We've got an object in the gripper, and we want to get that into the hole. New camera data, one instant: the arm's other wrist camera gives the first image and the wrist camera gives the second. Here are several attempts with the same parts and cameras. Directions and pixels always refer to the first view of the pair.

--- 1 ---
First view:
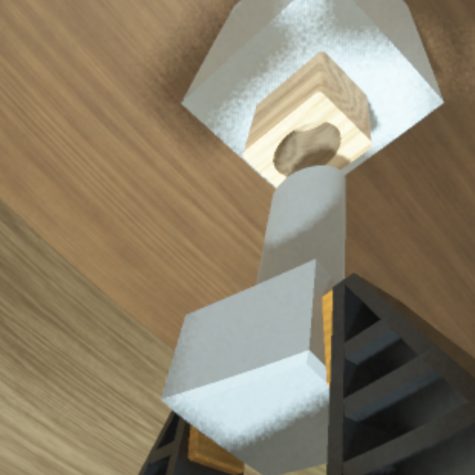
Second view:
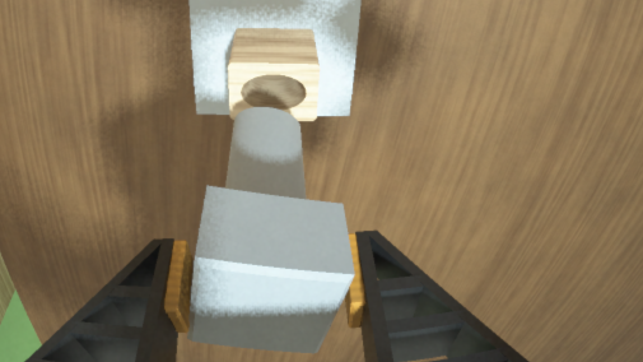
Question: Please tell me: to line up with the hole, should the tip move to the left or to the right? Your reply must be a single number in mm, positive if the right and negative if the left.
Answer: -1
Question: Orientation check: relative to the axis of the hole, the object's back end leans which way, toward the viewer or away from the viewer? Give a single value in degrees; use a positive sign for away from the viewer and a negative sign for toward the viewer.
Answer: -0.8
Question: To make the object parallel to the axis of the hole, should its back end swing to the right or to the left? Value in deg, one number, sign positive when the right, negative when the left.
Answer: 0.9
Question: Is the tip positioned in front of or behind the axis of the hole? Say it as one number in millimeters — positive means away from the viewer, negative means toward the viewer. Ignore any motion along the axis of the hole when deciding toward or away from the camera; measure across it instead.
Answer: 3
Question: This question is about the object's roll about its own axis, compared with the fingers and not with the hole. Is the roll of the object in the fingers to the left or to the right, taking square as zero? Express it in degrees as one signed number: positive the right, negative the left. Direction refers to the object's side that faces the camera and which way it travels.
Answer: 13.9
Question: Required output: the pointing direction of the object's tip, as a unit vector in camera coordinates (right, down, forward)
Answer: [0.06, -0.48, 0.88]

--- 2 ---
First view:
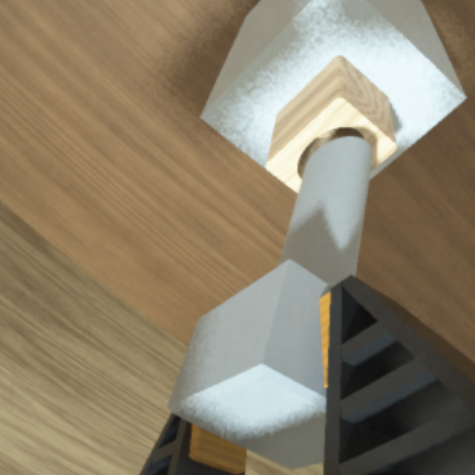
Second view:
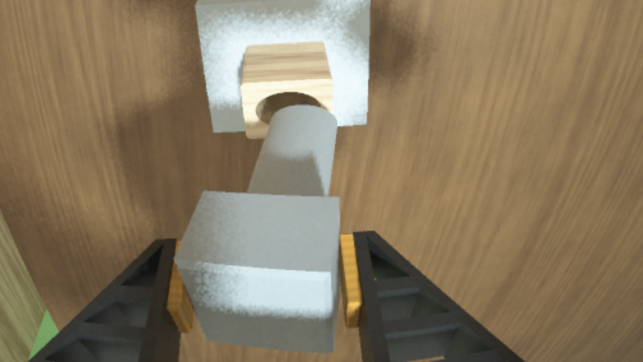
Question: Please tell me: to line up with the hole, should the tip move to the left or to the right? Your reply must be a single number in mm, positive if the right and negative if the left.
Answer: -2
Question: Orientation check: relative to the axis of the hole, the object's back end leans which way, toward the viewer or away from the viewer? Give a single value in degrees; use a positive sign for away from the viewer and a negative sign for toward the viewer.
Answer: 7.1
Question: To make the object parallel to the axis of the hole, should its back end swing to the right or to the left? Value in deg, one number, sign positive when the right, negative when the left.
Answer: 7.3
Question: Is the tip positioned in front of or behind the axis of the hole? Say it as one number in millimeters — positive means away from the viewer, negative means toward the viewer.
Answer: -4
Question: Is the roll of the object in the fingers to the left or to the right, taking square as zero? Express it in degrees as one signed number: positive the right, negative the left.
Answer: -2.1
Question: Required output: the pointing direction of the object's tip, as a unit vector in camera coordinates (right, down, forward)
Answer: [0.17, -0.59, 0.79]

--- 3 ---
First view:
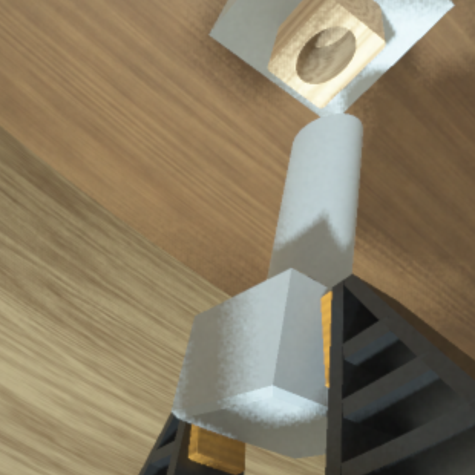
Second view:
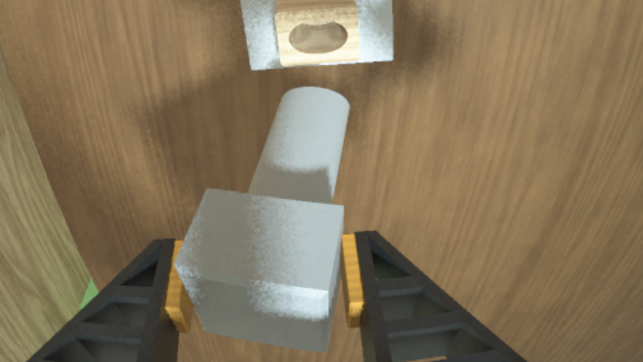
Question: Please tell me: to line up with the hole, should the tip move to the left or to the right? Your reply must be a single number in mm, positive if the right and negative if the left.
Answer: -2
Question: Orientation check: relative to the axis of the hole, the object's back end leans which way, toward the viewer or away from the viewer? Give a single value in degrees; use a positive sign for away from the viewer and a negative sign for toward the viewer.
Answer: 11.0
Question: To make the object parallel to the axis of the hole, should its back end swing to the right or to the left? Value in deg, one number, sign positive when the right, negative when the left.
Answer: 2.5
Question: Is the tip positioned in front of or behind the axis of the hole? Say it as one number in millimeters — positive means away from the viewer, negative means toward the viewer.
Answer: 3
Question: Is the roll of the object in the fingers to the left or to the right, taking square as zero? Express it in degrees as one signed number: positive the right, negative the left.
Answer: -0.8
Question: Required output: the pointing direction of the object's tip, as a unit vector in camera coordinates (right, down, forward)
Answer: [0.12, -0.69, 0.71]
